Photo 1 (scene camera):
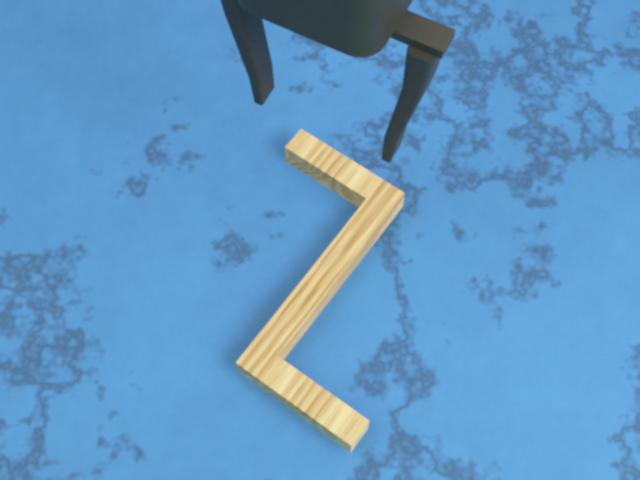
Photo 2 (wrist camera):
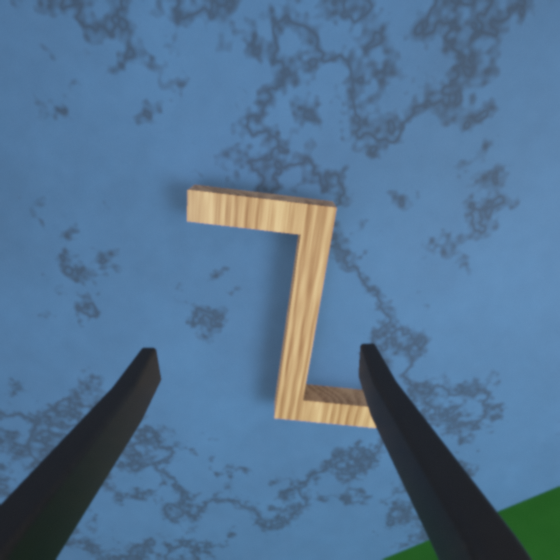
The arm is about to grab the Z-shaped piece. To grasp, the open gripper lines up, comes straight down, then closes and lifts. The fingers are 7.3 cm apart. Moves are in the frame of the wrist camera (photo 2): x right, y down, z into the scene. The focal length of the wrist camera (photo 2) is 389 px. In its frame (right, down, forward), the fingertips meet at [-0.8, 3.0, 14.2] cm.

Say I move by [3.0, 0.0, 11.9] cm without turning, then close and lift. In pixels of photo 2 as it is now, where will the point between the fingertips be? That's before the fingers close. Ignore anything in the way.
[313, 324]

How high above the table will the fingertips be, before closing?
1.2 cm

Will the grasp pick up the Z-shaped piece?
Yes.
